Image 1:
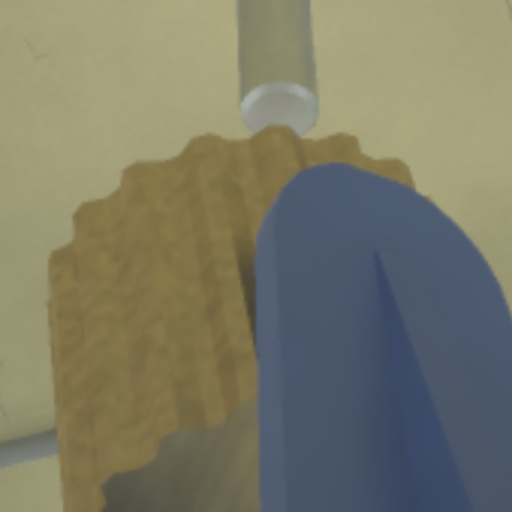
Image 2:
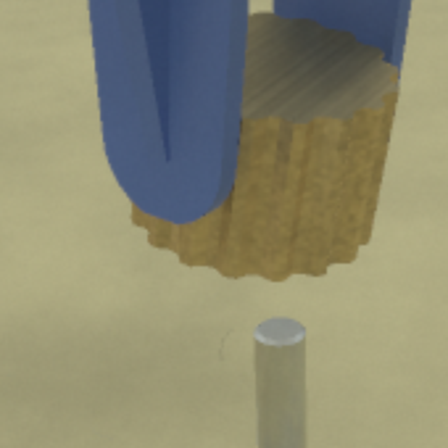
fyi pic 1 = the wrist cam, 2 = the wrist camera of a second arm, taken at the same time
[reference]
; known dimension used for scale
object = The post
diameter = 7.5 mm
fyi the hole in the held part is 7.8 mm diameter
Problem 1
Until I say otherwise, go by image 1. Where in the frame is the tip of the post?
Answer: (280, 116)
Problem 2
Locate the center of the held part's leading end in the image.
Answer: (244, 266)
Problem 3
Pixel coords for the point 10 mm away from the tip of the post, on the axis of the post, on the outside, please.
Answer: (285, 203)
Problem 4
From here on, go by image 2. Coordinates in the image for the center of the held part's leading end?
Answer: (250, 214)
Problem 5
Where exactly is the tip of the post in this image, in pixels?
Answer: (279, 328)
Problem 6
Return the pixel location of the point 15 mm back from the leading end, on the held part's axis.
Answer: (263, 114)
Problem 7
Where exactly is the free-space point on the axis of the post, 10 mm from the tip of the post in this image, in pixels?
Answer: (278, 267)
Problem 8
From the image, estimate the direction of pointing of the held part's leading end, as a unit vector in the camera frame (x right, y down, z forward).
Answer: [-0.10, 0.78, 0.62]
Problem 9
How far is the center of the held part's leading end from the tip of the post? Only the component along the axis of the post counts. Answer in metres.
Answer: 0.017 m
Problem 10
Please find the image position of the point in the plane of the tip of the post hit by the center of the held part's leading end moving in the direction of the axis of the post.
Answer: (254, 323)
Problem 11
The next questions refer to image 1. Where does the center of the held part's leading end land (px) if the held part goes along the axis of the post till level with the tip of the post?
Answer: (239, 108)
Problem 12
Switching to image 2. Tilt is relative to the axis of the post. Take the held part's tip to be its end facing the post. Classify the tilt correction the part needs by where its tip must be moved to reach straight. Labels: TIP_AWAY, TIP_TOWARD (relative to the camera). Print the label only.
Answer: TIP_TOWARD
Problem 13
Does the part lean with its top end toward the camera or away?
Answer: toward
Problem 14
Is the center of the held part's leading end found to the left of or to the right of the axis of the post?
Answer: left
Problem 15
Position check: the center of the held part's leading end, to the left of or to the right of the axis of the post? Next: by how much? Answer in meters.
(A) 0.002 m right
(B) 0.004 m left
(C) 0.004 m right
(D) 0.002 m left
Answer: B
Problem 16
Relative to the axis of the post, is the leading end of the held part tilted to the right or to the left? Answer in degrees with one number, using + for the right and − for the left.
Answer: -8.1
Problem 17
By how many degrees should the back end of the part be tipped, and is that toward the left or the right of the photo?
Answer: 8.1°, toward the left.
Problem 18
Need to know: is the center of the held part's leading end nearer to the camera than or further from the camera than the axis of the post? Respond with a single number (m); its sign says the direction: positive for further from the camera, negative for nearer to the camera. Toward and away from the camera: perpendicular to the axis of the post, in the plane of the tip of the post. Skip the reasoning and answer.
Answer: 0.002
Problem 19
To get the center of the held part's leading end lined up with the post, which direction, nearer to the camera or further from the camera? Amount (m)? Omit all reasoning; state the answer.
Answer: 0.002 m nearer
